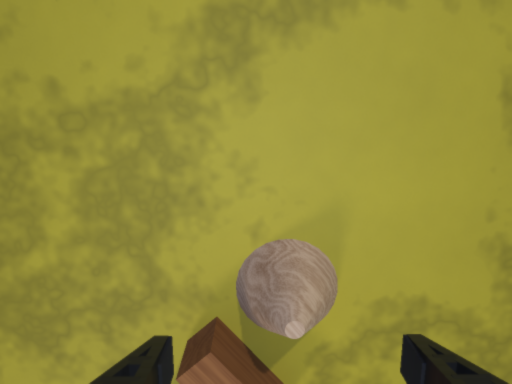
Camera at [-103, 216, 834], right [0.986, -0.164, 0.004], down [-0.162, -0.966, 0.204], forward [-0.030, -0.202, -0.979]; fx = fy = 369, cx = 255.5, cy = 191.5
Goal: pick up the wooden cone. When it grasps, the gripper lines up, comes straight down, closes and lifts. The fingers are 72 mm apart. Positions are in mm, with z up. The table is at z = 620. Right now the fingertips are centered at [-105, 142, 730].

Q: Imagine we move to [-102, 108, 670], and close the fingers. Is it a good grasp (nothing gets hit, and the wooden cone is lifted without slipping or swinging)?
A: No
